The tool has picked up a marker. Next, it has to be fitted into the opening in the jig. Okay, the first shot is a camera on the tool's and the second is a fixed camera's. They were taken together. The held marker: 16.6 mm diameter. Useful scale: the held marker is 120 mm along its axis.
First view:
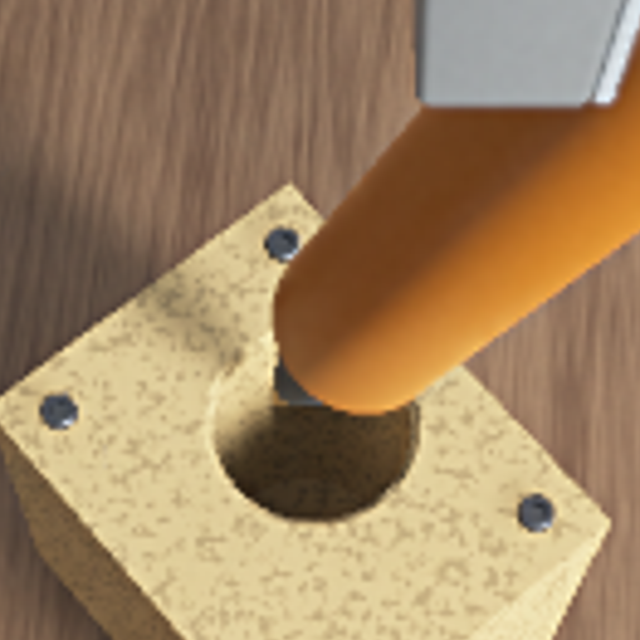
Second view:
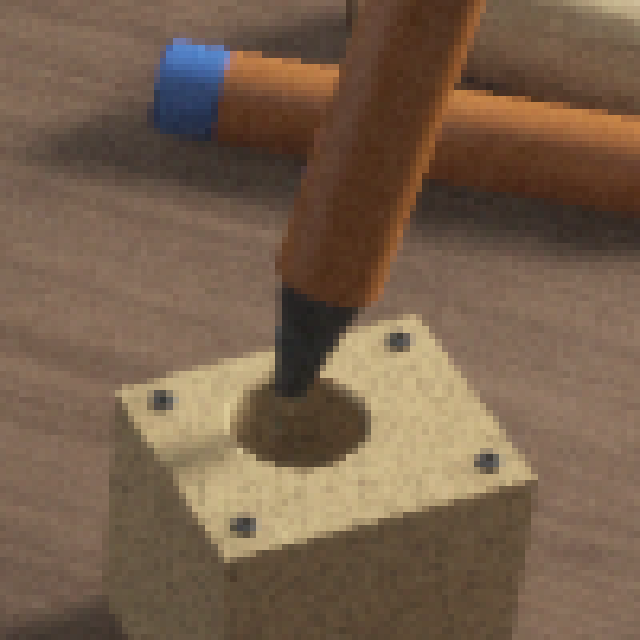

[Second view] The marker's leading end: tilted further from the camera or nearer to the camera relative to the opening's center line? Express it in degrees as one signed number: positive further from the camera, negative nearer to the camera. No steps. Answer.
-14
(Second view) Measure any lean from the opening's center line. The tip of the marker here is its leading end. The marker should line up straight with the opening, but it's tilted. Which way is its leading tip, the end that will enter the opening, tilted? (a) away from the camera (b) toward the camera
b
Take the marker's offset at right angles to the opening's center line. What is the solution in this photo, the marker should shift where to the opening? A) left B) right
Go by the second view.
B
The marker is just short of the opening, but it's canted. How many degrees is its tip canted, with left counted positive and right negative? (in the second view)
+12°
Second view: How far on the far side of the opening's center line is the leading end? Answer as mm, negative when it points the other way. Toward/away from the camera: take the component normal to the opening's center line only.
-2.9
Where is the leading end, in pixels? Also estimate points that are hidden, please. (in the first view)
(278, 398)
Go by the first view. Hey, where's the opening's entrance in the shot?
(312, 424)
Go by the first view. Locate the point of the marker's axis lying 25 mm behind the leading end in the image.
(354, 327)
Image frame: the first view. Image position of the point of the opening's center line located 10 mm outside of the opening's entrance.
(314, 382)
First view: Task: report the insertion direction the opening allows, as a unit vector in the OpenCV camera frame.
[0.00, 0.28, 0.96]
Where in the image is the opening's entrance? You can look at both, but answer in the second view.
(298, 420)
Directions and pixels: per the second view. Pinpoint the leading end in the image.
(274, 428)
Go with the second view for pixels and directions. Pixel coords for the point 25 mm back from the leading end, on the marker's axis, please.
(324, 286)
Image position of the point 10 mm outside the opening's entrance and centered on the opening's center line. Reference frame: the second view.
(302, 370)
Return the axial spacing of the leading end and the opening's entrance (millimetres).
0.4
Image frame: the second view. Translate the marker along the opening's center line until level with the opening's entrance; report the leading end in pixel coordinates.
(274, 430)
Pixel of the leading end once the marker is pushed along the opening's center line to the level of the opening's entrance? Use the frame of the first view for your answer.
(278, 400)
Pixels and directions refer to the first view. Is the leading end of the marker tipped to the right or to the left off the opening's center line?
Left
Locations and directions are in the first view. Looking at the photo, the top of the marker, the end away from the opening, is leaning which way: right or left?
right
